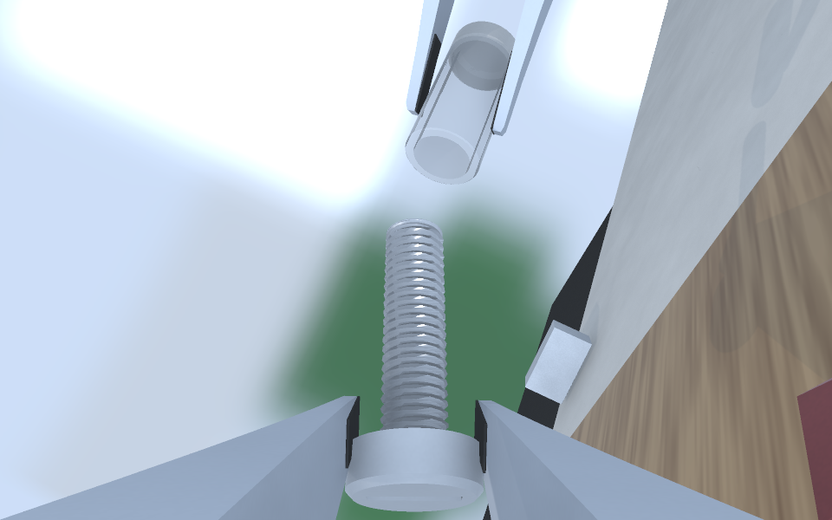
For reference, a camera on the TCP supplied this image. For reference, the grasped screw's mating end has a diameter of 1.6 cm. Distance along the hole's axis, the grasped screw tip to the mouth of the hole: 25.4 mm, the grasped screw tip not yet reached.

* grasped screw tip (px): (414, 233)
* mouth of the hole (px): (441, 158)
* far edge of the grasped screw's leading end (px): (408, 247)
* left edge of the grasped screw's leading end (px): (388, 230)
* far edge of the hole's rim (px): (434, 175)
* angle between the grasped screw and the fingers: 57.7°
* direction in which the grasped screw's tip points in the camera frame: [0.00, -0.85, 0.53]
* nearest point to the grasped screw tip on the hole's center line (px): (413, 224)
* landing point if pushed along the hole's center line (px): (441, 167)
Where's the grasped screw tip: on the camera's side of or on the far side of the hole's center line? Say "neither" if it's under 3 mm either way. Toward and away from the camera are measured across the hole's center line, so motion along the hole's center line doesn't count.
far side
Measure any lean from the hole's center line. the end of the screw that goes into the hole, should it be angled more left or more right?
right
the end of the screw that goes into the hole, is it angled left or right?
left
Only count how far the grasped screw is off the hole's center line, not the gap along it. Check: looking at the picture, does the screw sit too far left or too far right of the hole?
Too far right
